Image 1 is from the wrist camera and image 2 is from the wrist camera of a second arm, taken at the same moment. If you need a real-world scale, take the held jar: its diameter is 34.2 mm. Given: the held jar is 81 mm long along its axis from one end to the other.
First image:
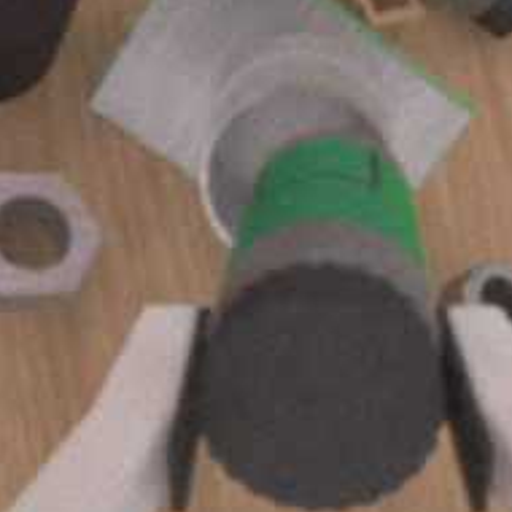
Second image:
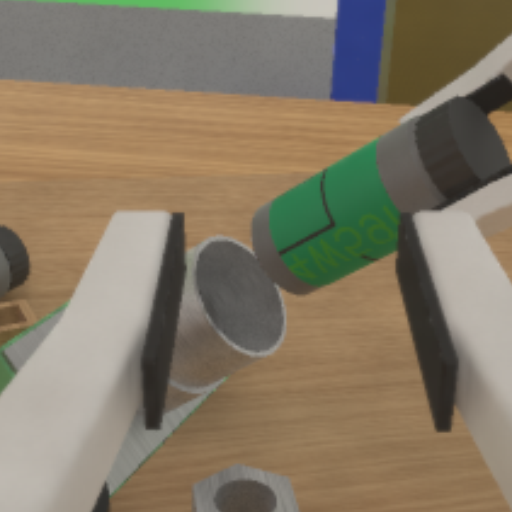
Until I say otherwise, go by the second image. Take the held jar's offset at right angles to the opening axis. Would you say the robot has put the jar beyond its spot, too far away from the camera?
Yes
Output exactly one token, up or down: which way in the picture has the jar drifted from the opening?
up
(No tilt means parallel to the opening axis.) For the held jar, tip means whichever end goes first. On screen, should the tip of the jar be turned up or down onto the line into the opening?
down
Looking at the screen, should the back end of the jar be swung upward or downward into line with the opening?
upward
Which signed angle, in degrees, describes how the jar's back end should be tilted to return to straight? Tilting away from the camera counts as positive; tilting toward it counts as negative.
+2°
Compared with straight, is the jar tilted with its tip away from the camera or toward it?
It's tilted with its tip away from the camera.
